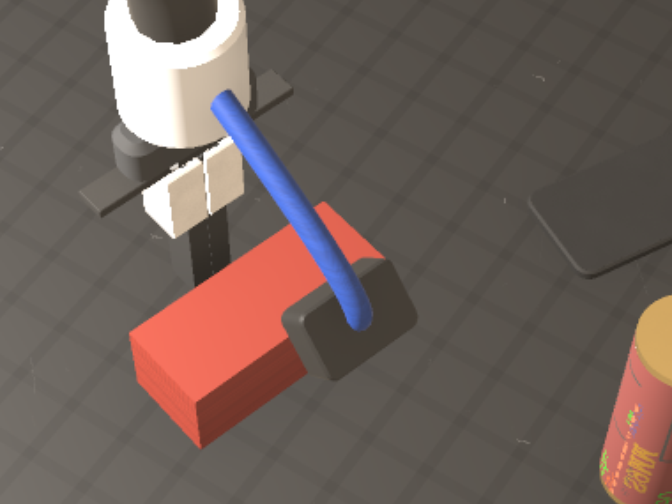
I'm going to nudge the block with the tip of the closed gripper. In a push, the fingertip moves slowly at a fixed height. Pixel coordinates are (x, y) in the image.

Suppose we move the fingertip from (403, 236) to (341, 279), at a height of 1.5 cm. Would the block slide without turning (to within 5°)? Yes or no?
Yes
